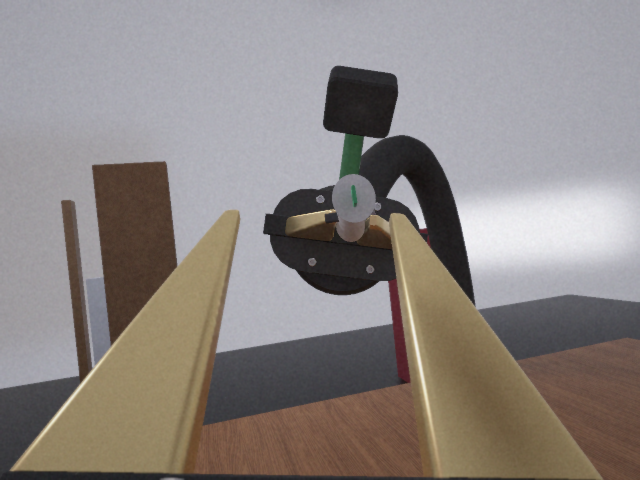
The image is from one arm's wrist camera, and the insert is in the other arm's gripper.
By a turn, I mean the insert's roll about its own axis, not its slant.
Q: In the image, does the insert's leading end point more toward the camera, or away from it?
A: toward

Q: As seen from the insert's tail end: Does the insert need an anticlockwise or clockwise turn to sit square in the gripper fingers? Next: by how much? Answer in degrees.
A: 15° anticlockwise
